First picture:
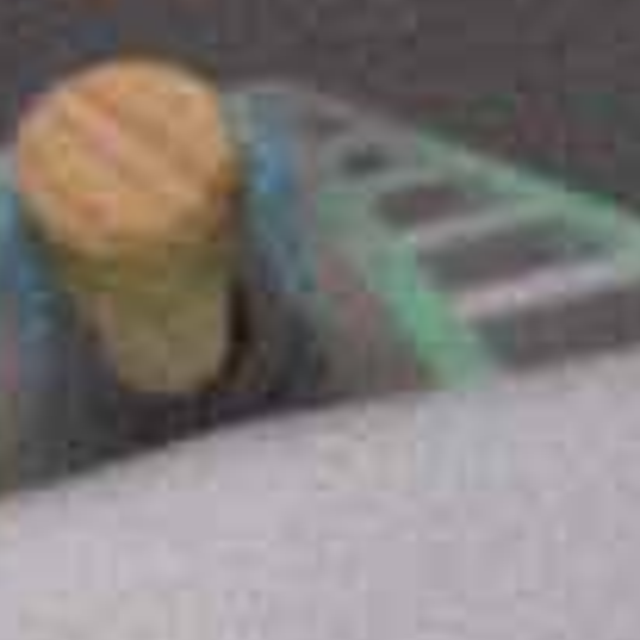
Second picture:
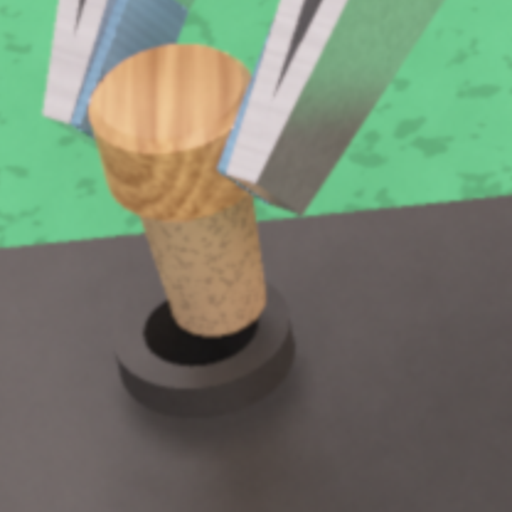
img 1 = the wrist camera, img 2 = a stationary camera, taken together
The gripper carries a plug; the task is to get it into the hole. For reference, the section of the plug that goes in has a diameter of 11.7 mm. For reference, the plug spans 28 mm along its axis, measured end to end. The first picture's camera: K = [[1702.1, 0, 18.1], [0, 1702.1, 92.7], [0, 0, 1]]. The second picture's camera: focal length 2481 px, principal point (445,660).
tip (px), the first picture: (167,338)
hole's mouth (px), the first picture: (179,324)
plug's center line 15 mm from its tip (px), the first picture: (144,242)
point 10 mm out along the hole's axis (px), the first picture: (166,267)
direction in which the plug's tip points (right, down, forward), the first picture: [0.18, 0.60, 0.78]
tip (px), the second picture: (219,302)
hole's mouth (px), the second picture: (201,326)
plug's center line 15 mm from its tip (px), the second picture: (193,191)
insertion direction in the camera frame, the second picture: [0.08, 0.65, 0.75]
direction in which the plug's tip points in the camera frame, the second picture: [0.10, 0.63, 0.77]
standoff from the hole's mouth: 2.2 mm
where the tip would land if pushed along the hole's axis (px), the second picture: (222,318)
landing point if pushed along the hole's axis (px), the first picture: (170,350)
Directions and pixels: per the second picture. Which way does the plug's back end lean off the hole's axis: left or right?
left
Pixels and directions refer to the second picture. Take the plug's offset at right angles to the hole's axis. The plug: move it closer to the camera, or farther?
Closer
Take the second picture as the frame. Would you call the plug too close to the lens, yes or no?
No
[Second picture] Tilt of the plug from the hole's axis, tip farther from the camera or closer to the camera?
farther
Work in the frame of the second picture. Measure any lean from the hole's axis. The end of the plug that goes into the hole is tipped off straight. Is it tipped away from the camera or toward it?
away
